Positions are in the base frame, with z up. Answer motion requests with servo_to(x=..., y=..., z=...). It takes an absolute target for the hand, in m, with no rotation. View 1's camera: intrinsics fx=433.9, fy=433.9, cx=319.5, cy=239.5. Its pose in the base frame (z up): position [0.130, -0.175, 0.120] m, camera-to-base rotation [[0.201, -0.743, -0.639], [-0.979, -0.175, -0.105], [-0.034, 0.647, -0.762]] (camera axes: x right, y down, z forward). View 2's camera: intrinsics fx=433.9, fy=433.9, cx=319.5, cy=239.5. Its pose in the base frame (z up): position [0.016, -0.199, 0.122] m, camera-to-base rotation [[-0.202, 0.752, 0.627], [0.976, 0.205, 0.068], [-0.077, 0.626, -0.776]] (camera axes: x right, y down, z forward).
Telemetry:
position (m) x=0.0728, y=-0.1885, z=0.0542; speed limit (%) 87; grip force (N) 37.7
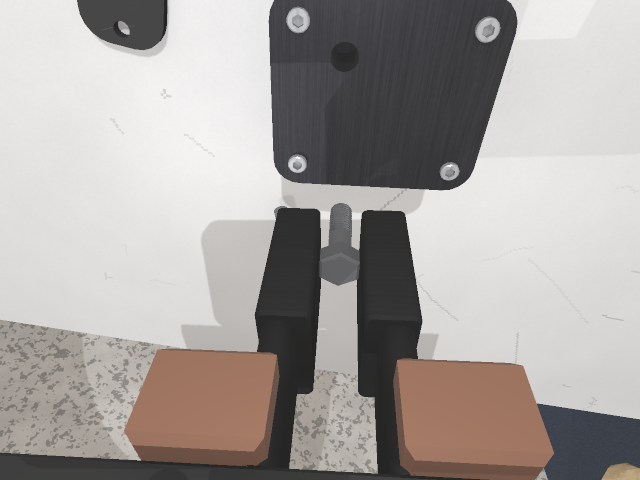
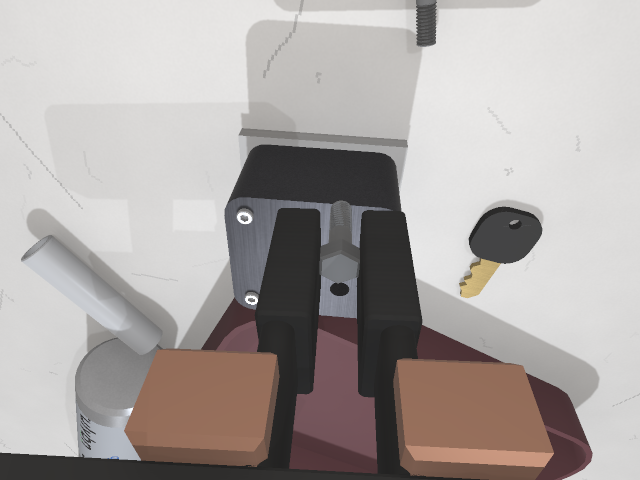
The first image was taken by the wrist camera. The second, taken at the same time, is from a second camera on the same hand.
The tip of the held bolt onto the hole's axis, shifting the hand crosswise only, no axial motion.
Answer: servo_to(x=0.1043, y=-0.1817, z=0.0542)
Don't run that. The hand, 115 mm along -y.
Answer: servo_to(x=0.0728, y=-0.3035, z=0.0542)
